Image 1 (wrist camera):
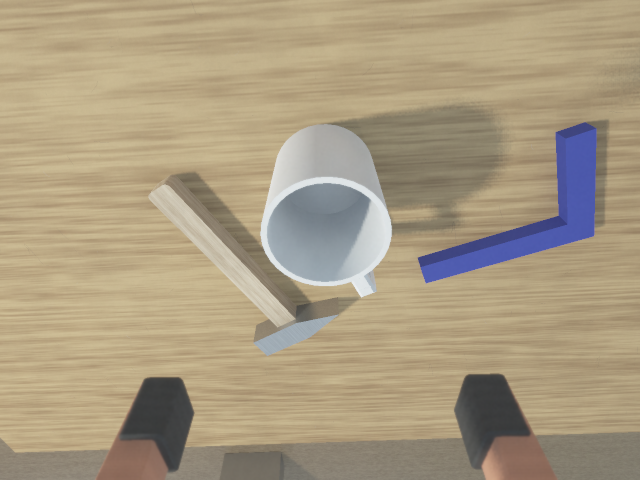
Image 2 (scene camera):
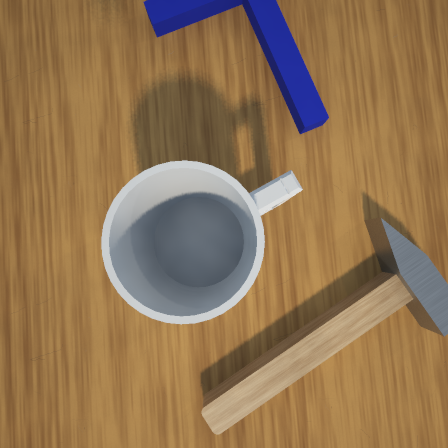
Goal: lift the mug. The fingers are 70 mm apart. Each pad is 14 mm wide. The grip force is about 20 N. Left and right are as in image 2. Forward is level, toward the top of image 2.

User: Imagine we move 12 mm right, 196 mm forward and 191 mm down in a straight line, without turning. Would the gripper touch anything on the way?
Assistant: No
